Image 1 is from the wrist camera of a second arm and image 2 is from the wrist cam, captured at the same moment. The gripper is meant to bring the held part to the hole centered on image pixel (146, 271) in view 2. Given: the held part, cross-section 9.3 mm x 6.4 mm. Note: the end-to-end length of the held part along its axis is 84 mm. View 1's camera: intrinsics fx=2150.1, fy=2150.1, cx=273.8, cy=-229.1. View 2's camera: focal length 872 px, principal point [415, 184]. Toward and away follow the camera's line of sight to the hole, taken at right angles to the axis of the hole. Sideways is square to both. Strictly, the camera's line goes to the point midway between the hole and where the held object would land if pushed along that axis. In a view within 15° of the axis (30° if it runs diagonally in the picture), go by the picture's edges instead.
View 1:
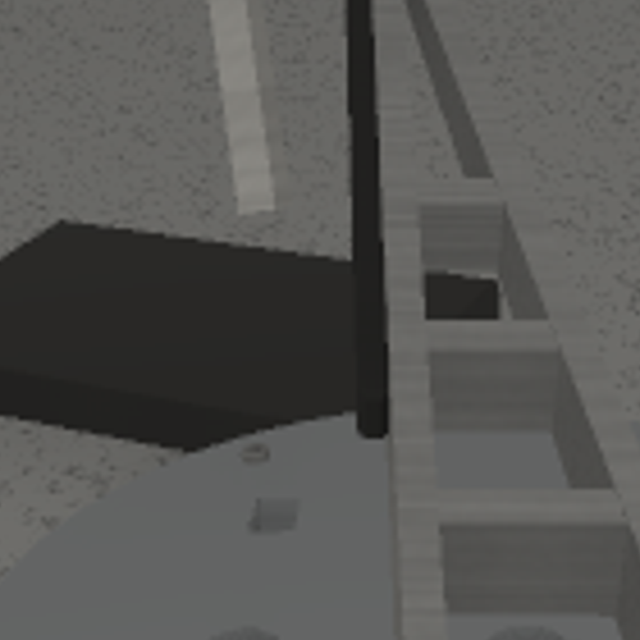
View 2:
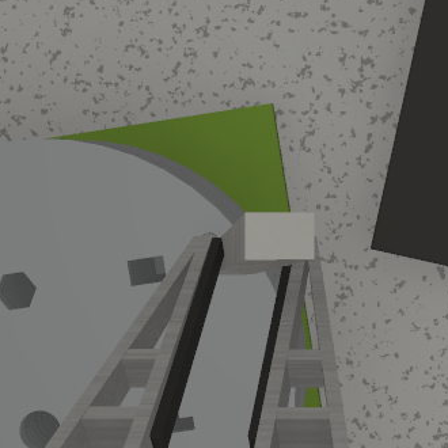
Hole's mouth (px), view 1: [275, 514]
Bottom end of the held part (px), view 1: [266, 209]
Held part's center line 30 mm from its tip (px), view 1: [239, 28]
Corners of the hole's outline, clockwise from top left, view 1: [257, 498], [300, 498], [293, 530], [248, 531]
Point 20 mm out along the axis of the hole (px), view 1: [264, 392]
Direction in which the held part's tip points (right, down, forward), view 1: [0.15, 0.98, -0.16]
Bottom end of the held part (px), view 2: [231, 260]
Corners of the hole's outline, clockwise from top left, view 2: [126, 261], [162, 255], [166, 280], [130, 286]
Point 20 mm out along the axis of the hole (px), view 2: [120, 282]
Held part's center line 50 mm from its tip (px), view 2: [254, 248]
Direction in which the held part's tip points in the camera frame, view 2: [-0.28, 0.12, 0.95]
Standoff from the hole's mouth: 37 mm
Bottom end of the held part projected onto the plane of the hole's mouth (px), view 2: [262, 243]
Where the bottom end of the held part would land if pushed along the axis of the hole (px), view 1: [283, 416]
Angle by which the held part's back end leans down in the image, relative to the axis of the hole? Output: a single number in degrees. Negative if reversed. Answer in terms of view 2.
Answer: -1
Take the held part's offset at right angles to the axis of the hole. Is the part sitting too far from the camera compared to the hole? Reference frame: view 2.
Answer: No
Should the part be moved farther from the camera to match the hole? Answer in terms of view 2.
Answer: Yes
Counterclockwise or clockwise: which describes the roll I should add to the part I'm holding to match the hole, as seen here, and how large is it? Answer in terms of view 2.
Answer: Counterclockwise, 9°.
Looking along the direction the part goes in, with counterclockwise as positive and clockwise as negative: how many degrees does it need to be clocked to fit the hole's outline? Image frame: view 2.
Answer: 9°
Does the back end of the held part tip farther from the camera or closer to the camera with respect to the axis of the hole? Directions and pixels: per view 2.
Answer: Closer
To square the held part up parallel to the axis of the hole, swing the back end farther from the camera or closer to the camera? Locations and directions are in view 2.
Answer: Farther
